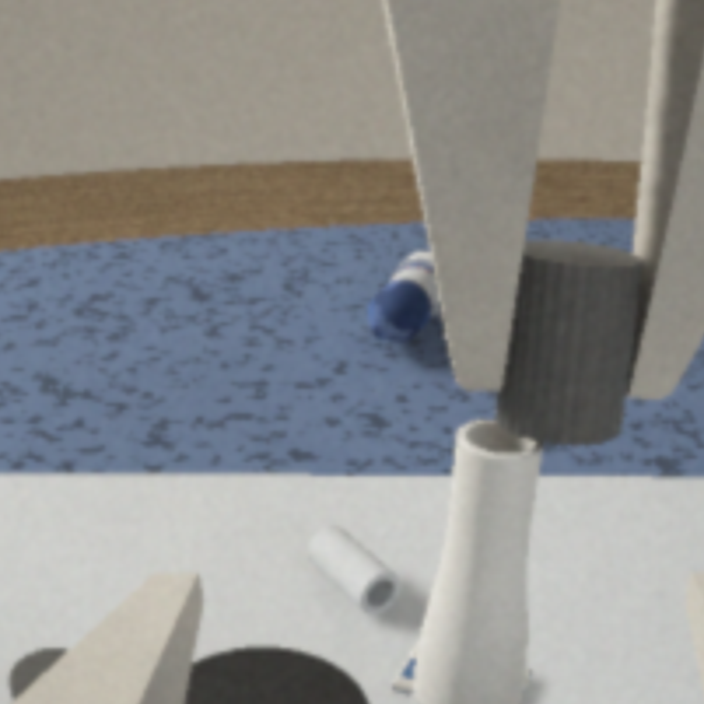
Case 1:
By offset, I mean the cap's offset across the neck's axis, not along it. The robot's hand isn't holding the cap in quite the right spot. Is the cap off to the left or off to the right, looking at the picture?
It's off to the right.

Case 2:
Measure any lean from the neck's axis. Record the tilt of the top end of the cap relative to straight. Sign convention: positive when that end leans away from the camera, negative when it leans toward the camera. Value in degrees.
6°

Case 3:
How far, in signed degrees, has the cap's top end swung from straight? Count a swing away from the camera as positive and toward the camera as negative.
+6°

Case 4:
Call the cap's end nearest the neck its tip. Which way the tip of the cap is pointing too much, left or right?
It points too much to the right.

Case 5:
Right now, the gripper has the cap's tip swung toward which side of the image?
Right

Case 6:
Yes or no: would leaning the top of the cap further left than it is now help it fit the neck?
no

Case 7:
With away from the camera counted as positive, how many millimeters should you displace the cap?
-2.4 mm
